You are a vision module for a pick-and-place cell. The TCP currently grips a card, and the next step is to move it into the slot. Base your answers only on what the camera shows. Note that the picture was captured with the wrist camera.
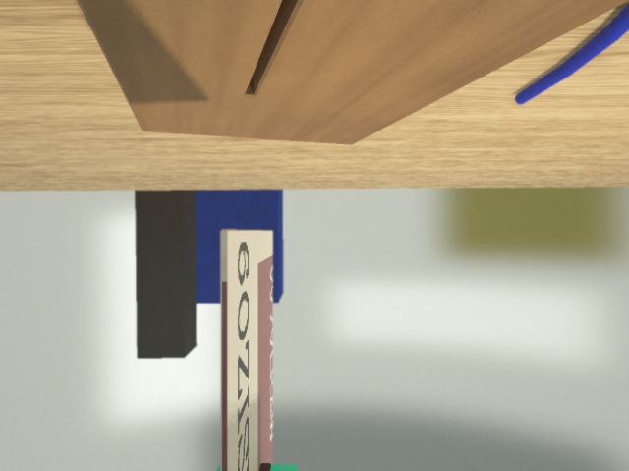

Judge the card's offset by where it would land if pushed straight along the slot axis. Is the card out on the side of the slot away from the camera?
Yes
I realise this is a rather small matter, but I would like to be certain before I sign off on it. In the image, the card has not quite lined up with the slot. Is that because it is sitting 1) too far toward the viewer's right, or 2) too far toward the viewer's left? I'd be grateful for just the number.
2
